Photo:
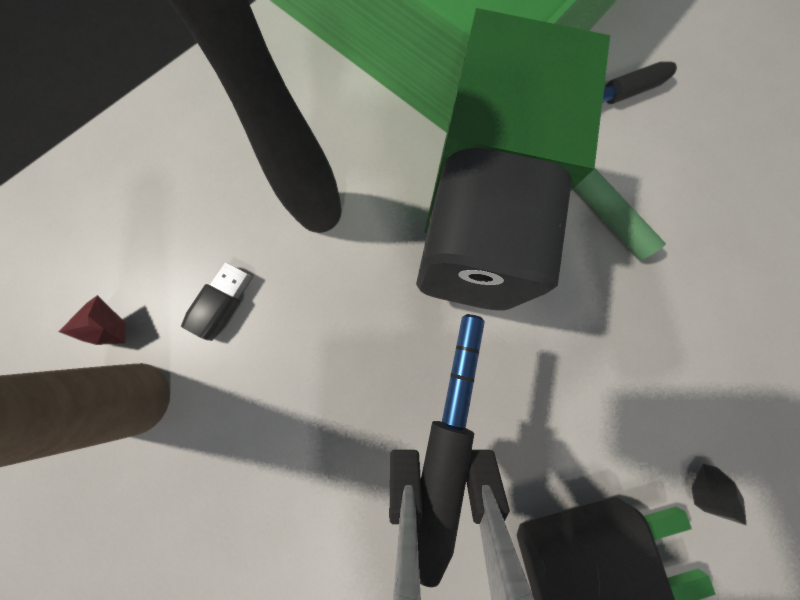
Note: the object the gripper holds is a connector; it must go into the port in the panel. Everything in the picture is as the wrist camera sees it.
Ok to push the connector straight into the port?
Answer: Yes. It's lined up and straight, so push it straight in.

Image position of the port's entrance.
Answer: (480, 277)

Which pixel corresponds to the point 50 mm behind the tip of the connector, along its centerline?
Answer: (437, 510)

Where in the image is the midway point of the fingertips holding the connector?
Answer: (441, 456)

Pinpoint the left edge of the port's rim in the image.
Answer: (468, 275)

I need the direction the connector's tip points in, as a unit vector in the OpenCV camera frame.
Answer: [0.22, -0.96, 0.17]

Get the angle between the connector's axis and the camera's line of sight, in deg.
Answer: 80°

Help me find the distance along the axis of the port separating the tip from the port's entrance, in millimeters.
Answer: 11.3 mm

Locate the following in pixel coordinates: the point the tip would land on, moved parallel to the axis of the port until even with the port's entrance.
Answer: (480, 277)

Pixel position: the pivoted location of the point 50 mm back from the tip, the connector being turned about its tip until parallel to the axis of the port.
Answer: (438, 511)
